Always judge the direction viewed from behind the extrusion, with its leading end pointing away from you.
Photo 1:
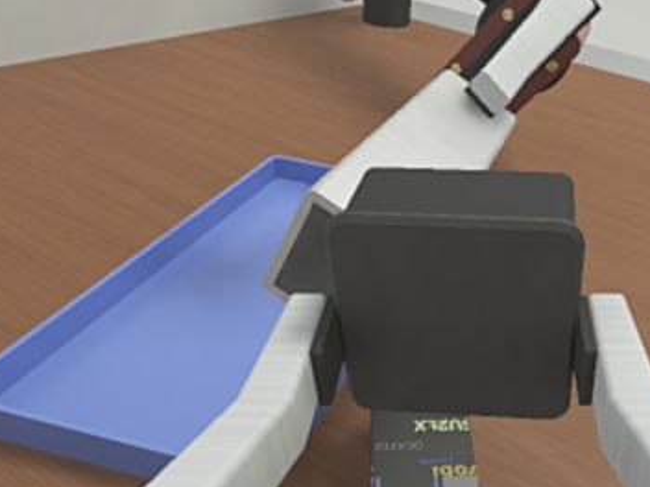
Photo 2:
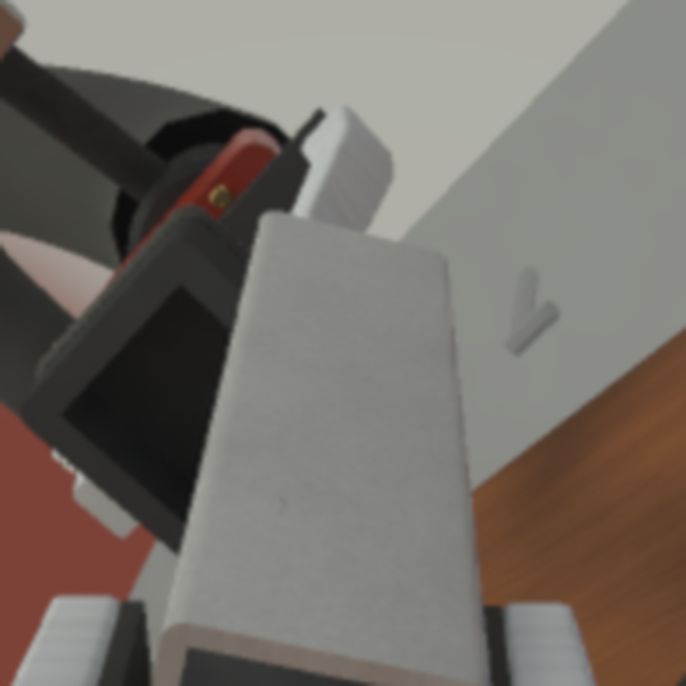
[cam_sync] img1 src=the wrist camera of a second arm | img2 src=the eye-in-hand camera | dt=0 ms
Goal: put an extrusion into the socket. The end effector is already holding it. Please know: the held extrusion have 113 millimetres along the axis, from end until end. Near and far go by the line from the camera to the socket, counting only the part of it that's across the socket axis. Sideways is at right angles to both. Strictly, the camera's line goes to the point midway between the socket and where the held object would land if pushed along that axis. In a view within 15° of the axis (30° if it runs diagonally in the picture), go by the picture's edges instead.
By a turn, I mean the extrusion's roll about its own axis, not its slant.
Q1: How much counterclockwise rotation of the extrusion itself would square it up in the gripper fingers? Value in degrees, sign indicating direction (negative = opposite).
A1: 13
